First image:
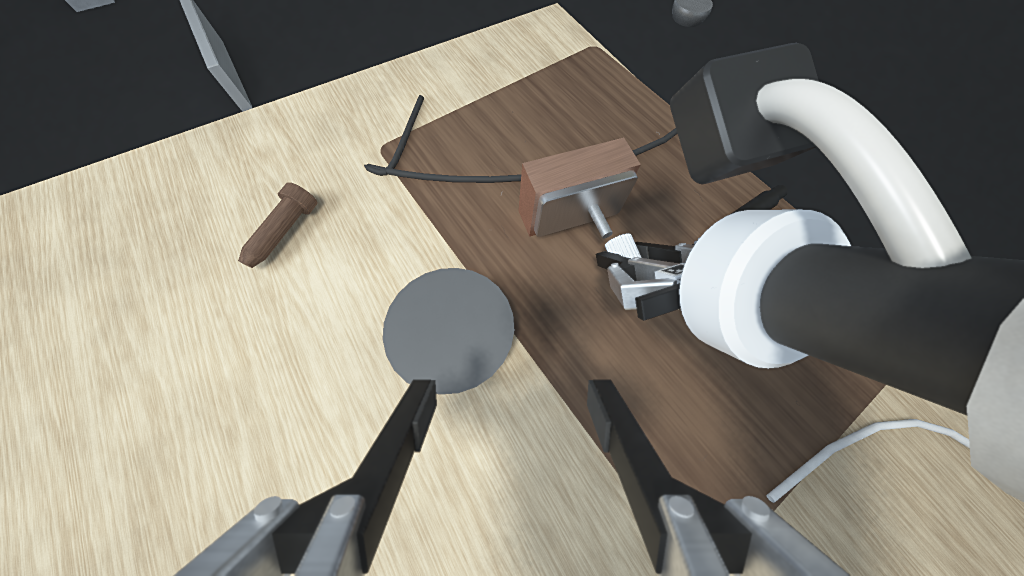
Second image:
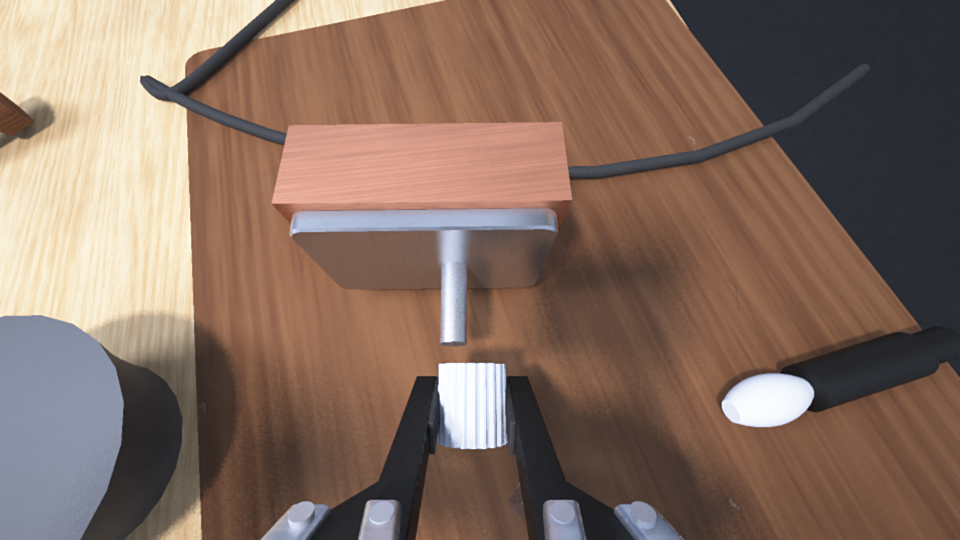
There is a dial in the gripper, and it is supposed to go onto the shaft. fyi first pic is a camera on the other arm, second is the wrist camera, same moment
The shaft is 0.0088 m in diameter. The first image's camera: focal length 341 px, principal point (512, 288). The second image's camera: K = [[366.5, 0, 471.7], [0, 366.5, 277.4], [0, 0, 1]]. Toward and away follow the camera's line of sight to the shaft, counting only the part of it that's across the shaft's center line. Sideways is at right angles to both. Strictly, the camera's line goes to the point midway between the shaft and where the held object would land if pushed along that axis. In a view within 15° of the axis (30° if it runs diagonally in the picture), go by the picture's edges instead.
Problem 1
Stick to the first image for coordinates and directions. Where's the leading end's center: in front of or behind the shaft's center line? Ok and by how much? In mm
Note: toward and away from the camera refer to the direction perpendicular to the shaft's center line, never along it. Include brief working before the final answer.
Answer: The first image: leading end at (617, 240), shaft at (607, 235)
The second image: leading end at (472, 364), shaft at (453, 344)
Let g be the gap along the axis, d the offset away from the first image's camera, and s the offset to the right in the first image
s ≈ 5.1 mm
In the first image it looks 7.2 mm out along the axis: 0.93 g + 0.38 d = 7.2
In the second image it looks 6.0 mm across the axis (right is positive): 0.53 d + 0.85 s = 6.0
Solving: g = 6.5 mm, d = 3.1 mm
Final answer: behind, 3.1 mm

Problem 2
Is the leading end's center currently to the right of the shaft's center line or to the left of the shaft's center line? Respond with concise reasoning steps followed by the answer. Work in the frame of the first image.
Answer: Leading end at (617, 240), shaft at (607, 235)
Gap along the axis ≈ 6.5 mm
Pushed straight on, it lands at (614, 233)
Its miss has a component of 6.8 px to the right
Scale that way ≈ 1.33 px/mm
Offset = 6.8 / 1.33 = 5.1 mm
Final answer: right

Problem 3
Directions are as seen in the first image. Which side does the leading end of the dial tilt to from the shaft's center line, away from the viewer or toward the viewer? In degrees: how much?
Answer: toward, 6 deg
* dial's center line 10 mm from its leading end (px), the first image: (622, 251)
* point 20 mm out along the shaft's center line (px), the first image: (618, 256)
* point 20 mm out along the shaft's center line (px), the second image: (453, 409)
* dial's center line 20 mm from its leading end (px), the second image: (472, 431)
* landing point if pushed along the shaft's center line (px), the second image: (472, 343)

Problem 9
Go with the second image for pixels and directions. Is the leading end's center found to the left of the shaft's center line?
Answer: no

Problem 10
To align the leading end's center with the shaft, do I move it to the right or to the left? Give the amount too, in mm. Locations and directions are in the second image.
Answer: left, 6.0 mm
